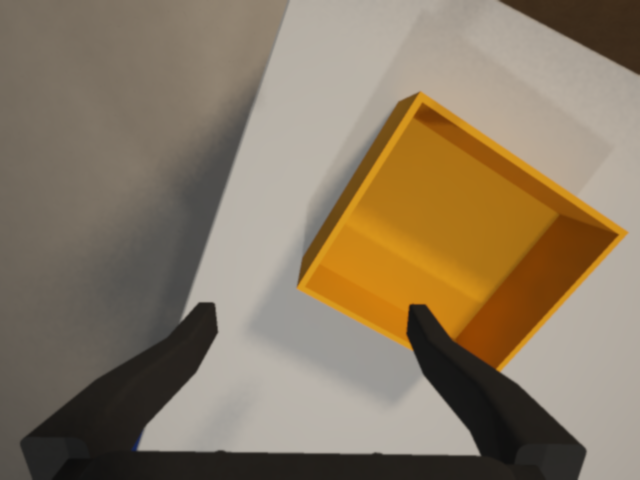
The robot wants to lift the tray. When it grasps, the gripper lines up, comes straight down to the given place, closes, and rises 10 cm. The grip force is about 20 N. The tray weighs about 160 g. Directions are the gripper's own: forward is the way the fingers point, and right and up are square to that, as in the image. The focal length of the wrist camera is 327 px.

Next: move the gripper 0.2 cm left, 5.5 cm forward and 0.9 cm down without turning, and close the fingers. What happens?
The fingers miss it, and close on air.

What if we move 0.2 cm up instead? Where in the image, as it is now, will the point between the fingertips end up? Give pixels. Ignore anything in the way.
(311, 315)

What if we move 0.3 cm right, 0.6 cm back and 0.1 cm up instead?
(317, 324)

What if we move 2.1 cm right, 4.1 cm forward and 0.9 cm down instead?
(350, 295)

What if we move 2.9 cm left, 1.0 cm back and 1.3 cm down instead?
(243, 357)
